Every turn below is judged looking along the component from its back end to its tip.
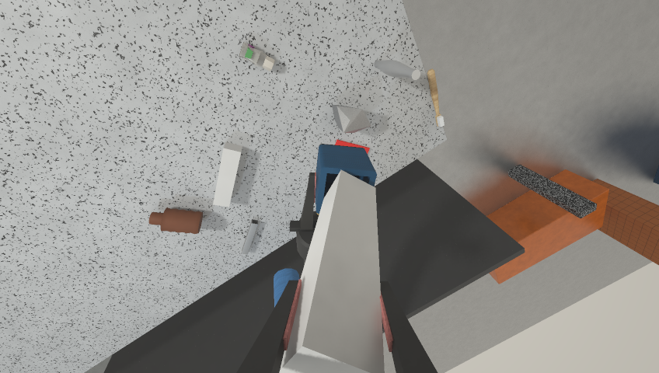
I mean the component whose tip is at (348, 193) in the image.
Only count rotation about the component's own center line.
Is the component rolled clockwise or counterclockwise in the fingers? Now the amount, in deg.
Clockwise, 27.3°
